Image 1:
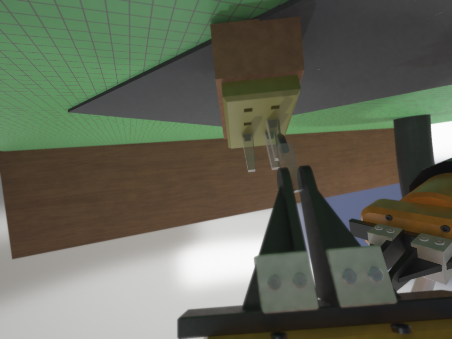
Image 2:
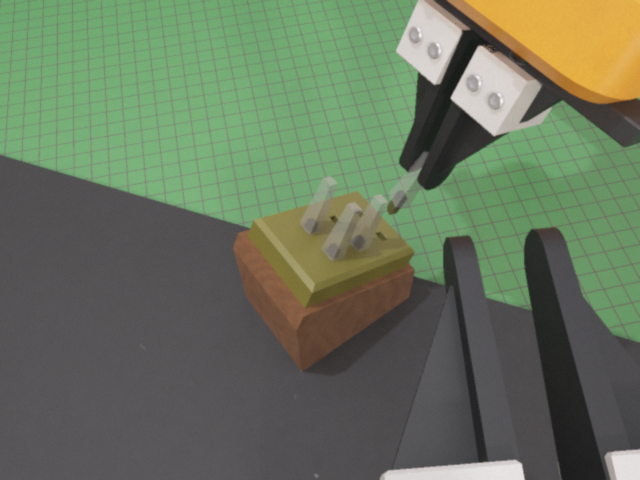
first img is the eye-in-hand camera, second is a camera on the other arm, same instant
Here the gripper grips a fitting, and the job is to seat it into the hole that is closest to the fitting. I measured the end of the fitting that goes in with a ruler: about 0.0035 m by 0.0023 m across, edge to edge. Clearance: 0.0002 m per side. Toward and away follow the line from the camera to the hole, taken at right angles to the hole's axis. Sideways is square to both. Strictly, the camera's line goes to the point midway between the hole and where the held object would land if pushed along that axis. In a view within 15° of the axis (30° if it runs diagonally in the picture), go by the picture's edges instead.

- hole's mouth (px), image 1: (275, 107)
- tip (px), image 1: (278, 133)
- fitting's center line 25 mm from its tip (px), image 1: (295, 183)
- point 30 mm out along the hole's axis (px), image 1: (286, 165)
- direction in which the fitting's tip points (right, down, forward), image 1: [-0.20, -0.91, 0.37]
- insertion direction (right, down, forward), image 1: [-0.08, -0.93, 0.37]
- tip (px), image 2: (389, 212)
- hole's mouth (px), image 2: (381, 236)
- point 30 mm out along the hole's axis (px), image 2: (415, 173)
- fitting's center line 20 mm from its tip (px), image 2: (418, 173)
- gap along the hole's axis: 12.7 mm
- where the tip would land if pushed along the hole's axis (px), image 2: (375, 238)
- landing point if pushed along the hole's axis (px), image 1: (274, 111)

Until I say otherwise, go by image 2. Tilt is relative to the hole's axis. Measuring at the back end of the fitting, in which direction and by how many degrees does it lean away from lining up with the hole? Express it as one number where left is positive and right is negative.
-6°

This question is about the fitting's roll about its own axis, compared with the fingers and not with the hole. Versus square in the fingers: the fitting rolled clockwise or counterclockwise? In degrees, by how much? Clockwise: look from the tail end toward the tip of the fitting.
Can't tell exactly from this view: somewhere between 42° clockwise and 3° clockwise. I'd look again from closer, or from another side.

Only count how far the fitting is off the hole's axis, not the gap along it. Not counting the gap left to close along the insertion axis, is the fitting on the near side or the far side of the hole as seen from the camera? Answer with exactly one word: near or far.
near

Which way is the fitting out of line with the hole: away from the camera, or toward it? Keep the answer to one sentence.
It is out of line toward the camera.

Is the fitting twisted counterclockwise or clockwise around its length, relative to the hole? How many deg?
Can't tell exactly from this view: somewhere between 42° clockwise and 3° clockwise. I'd look again from closer, or from another side.

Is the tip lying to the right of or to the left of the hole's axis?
left

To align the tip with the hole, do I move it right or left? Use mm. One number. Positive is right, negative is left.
1.4

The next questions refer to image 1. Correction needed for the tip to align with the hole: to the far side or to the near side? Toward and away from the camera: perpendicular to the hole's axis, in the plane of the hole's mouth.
near side

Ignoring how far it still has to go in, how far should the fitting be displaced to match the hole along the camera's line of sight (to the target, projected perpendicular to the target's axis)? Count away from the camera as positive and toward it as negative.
-2.9 mm
